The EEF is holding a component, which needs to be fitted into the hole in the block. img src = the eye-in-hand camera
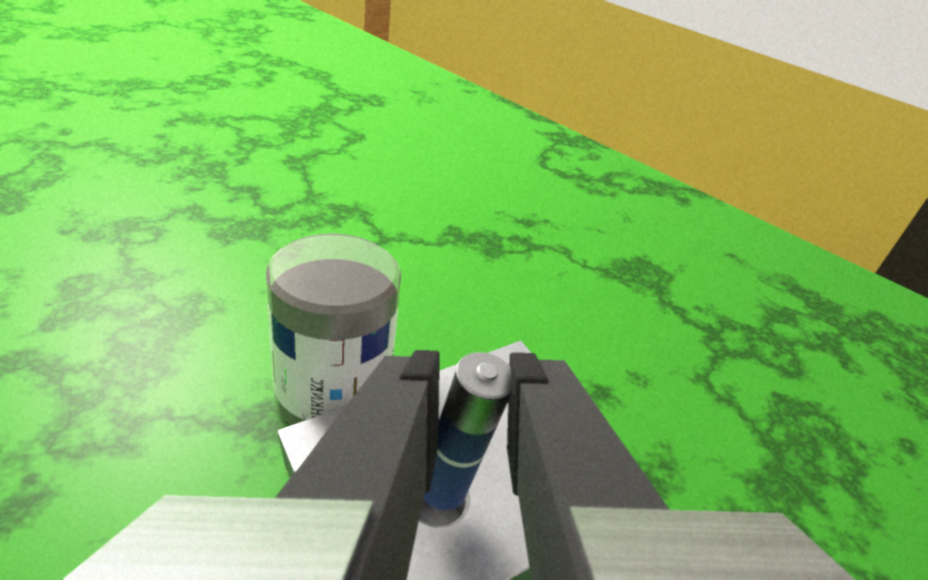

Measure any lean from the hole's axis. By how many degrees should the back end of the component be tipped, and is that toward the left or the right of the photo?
10°, toward the left.
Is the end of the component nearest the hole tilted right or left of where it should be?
left
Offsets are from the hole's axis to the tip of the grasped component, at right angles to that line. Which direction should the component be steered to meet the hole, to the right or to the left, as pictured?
It should be steered to the left.
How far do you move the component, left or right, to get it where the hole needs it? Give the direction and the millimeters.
0.7 mm left
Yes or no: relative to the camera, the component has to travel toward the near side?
No
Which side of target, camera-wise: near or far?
Near.
